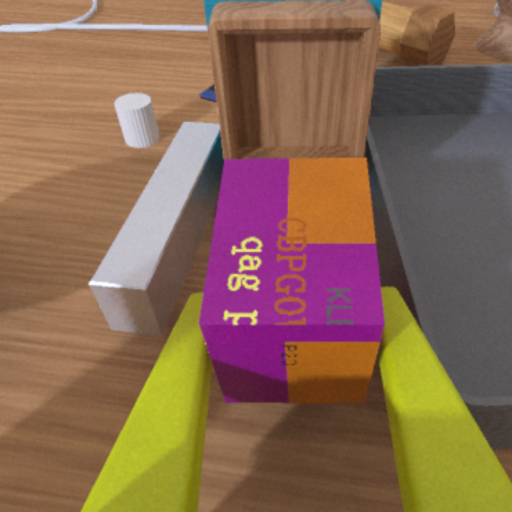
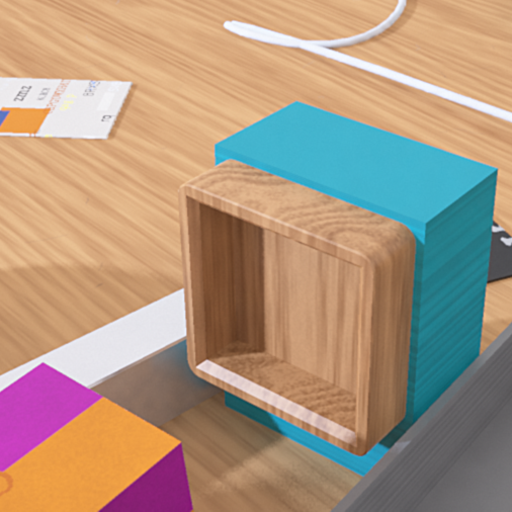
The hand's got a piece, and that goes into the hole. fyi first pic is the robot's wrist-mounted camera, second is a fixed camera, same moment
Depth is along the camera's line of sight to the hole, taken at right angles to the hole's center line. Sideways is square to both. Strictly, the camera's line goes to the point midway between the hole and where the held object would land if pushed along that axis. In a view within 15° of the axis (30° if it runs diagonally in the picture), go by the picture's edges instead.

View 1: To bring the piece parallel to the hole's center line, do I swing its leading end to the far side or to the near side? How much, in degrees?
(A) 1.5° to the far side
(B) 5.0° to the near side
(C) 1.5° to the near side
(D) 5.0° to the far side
D
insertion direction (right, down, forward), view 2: [0.56, -0.40, 0.73]
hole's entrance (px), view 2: (271, 321)
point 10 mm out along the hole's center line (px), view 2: (243, 342)
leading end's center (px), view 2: (125, 471)
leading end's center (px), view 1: (296, 212)
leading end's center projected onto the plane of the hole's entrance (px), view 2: (270, 358)
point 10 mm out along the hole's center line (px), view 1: (295, 120)
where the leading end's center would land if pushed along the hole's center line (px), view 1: (293, 135)

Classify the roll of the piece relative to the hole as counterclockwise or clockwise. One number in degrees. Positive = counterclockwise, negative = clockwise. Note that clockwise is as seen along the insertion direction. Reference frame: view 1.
1.3

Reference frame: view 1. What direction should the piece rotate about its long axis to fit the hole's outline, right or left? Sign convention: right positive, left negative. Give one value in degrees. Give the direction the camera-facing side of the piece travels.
1.3
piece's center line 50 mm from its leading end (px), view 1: (293, 348)
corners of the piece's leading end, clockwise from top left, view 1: (224, 158), (366, 157), (354, 255), (241, 255)
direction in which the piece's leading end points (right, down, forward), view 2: [0.59, -0.46, 0.66]
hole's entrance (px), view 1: (294, 106)

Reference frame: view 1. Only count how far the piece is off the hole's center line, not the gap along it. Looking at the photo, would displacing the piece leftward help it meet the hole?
No

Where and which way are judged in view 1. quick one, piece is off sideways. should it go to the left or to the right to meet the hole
to the right

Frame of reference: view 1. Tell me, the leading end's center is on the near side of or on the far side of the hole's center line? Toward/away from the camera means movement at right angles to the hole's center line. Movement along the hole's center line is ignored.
far side

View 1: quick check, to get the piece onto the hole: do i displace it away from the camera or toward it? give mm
toward the camera, 10.8 mm

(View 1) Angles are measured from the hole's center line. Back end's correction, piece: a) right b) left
a

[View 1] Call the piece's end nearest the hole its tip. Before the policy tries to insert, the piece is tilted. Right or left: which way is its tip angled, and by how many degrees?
Right, 2.6 degrees
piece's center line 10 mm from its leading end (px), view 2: (87, 502)

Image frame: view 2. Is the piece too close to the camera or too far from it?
Too far

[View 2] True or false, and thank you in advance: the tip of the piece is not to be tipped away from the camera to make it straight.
False
